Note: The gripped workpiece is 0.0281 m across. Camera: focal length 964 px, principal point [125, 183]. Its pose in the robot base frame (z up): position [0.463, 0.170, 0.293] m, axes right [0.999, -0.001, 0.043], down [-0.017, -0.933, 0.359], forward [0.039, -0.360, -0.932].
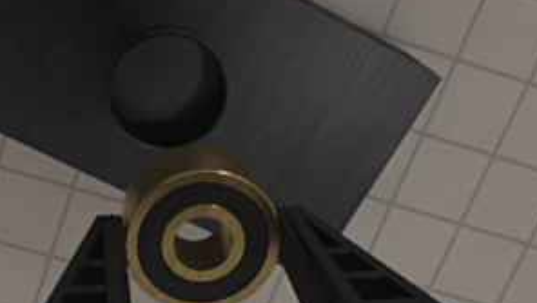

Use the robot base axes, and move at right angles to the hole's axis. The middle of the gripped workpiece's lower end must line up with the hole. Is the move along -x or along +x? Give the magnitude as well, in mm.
0.3 mm -x
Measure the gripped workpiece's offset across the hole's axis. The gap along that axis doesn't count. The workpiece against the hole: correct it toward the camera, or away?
toward the camera
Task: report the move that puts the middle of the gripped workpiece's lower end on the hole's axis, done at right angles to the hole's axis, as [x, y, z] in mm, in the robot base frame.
[-0.3, 7.5, 0.0]
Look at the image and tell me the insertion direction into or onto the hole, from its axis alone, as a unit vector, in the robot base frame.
[0.00, 0.00, -1.00]
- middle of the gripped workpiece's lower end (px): [195, 214]
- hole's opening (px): [167, 93]
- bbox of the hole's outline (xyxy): [109, 35, 225, 148]
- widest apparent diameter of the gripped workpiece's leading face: 147 px
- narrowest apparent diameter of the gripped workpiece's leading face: 133 px
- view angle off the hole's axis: 17 degrees
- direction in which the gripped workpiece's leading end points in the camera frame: [-0.04, -0.36, 0.93]
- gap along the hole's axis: 59.1 mm
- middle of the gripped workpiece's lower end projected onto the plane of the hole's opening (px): [168, 122]
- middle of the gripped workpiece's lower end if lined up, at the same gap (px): [194, 178]
